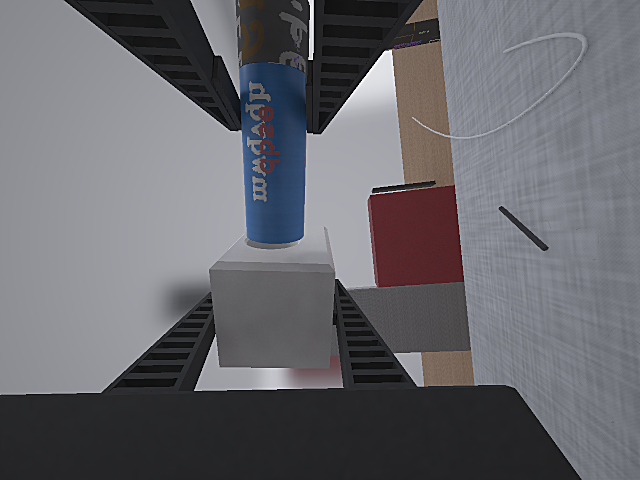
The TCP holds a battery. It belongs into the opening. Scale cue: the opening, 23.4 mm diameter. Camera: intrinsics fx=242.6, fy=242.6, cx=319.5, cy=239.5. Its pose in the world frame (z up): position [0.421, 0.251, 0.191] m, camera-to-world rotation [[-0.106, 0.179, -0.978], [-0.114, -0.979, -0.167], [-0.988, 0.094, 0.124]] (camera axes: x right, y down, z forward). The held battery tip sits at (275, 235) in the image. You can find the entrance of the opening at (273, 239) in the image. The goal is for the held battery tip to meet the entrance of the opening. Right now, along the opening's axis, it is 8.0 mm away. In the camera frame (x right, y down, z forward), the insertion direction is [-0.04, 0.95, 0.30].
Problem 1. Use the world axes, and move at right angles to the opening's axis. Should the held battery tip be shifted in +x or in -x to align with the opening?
-x
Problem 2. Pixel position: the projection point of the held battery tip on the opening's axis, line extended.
(272, 222)
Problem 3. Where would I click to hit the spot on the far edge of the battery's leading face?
(275, 228)
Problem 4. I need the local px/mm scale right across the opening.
2.2
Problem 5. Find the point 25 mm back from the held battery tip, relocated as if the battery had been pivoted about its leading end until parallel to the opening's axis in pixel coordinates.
(274, 166)
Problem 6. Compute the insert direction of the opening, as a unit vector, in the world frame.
[-0.12, -0.98, 0.17]
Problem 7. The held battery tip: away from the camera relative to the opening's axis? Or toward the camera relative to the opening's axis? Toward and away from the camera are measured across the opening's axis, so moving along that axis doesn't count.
toward
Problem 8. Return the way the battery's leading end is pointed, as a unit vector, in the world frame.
[-0.12, -0.98, 0.17]
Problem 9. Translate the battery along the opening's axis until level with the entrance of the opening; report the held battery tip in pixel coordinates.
(276, 255)
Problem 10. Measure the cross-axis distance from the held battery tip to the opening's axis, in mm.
20.1
